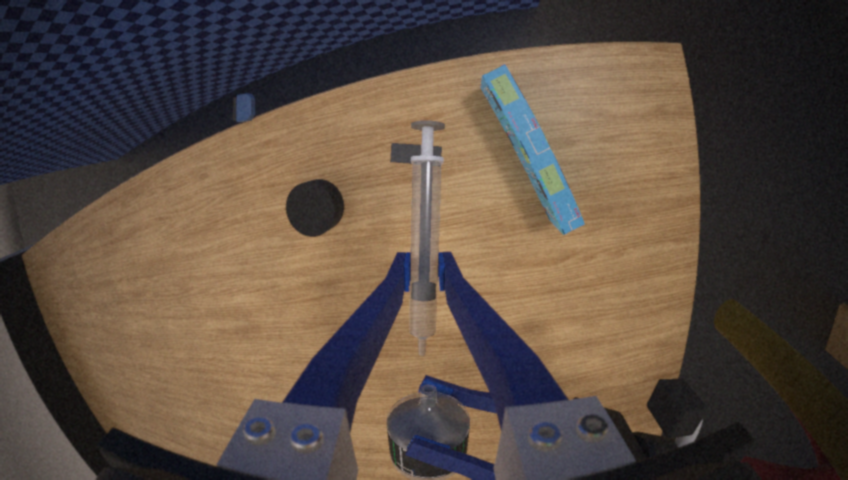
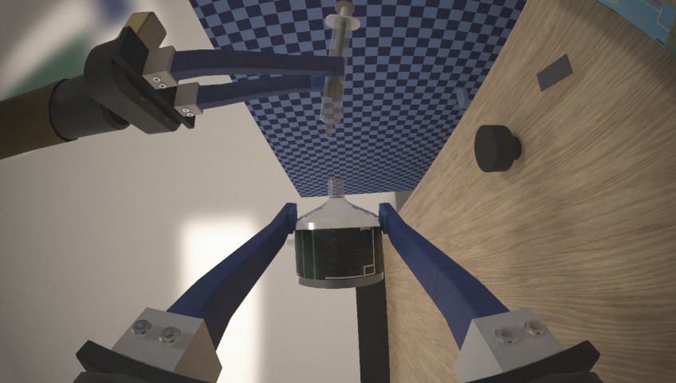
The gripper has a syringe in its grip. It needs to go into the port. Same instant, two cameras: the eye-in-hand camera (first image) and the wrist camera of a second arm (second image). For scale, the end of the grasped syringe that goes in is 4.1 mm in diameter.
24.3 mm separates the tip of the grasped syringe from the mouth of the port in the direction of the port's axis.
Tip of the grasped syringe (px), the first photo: (421, 354)
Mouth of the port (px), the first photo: (428, 389)
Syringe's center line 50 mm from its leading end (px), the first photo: (424, 246)
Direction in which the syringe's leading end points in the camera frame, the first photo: [-0.03, 0.99, 0.13]
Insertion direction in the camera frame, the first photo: [0.01, 0.96, 0.27]
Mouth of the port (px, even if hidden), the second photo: (335, 179)
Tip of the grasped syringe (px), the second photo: (328, 137)
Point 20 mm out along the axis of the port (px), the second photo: (334, 143)
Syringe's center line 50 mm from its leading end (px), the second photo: (337, 63)
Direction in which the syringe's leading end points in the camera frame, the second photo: [-0.10, 0.99, -0.11]
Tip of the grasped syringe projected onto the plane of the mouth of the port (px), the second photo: (329, 180)
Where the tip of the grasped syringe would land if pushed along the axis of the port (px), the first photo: (422, 393)
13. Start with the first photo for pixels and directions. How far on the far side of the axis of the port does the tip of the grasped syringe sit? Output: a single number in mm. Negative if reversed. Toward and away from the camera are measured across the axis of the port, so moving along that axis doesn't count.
-3.0
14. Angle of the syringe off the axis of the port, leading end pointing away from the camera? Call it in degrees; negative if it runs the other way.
-8
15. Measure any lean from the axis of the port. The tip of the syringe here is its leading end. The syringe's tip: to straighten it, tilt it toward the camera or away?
Away, by 8°.
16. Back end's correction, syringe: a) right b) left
b
